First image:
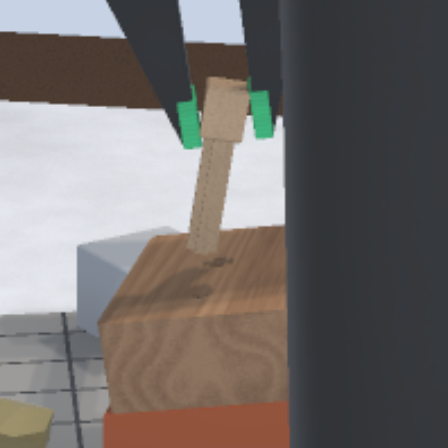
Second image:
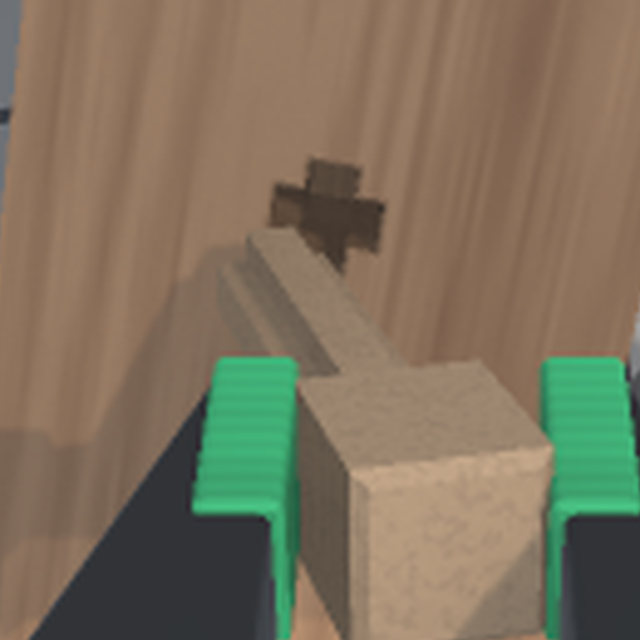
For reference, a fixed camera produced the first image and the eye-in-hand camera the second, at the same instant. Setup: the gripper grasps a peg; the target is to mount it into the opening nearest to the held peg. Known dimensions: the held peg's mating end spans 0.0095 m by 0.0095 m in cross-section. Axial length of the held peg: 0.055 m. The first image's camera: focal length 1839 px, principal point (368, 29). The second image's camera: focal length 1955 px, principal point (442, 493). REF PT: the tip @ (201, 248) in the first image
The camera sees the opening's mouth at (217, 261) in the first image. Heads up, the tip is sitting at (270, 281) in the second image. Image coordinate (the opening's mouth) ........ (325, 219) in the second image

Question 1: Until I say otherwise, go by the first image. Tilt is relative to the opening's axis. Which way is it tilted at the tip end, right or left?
left

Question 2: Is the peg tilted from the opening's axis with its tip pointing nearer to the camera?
no

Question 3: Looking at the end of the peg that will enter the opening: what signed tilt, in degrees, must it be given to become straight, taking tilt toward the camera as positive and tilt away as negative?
3°

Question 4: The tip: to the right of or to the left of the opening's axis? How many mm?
4.6 mm left

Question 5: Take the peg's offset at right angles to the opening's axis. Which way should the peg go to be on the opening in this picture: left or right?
right

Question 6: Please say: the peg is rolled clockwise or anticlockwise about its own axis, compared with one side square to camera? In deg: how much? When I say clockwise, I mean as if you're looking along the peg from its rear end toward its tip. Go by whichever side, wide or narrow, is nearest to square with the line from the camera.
Can't tell exactly from this view: probably between 18° clockwise and 17° anticlockwise. A closer look or another angle would help.

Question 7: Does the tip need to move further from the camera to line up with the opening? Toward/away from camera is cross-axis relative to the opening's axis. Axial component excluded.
yes

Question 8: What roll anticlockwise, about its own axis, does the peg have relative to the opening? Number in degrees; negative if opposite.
11

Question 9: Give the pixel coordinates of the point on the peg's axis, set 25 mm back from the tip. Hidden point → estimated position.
(213, 173)

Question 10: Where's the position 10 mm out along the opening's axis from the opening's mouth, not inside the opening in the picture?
(213, 231)

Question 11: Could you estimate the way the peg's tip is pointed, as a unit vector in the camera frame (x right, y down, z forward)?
[-0.18, 0.96, 0.21]

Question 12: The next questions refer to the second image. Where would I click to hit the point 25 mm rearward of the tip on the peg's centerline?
(341, 387)

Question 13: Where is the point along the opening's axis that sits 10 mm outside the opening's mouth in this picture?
(318, 251)

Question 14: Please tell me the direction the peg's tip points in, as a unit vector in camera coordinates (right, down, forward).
[-0.29, -0.41, 0.86]

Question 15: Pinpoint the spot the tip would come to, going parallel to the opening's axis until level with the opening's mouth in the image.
(276, 260)

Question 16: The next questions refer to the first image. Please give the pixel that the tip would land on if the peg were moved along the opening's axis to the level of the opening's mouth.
(203, 267)
